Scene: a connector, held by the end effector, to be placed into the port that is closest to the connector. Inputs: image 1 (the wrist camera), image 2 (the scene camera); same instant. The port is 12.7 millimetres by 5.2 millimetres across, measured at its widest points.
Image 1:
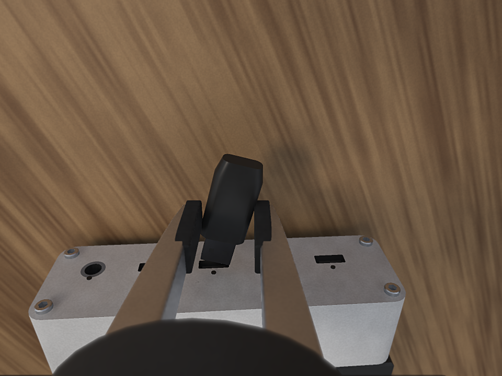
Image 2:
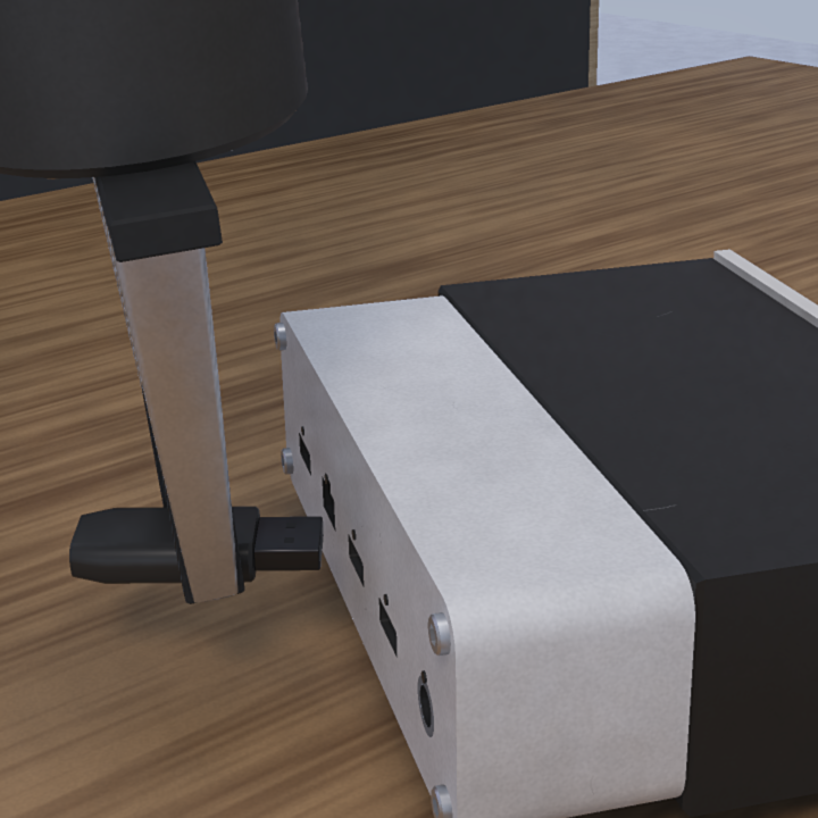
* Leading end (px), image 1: (215,259)
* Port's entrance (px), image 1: (213,264)
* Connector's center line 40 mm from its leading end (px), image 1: (239,173)
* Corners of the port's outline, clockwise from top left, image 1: (198,260), (228,259), (229,267), (198,268)
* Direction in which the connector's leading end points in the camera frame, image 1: [-0.26, 0.84, 0.47]
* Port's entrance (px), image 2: (356,560)
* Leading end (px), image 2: (321,542)
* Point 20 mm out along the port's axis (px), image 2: (249,575)
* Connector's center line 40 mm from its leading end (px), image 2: (104,545)
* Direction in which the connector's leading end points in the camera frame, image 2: [1.00, -0.01, 0.00]
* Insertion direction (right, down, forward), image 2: [0.97, -0.12, 0.22]
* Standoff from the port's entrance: 6.1 mm
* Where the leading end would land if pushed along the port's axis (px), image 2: (354,538)
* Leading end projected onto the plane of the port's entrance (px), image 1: (216,270)

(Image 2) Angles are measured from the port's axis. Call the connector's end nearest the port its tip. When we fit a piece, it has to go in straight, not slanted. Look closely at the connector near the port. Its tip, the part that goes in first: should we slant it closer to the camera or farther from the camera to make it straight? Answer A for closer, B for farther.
B

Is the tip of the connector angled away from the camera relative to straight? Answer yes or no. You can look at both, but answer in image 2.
no

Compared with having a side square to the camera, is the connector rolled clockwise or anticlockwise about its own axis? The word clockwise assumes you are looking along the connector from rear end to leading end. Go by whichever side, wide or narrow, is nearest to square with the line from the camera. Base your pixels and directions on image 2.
Clockwise

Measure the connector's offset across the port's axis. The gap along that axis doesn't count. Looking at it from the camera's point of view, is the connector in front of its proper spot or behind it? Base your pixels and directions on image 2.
front

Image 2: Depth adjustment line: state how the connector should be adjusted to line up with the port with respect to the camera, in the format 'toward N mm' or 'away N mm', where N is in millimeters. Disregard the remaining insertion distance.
away 1.1 mm
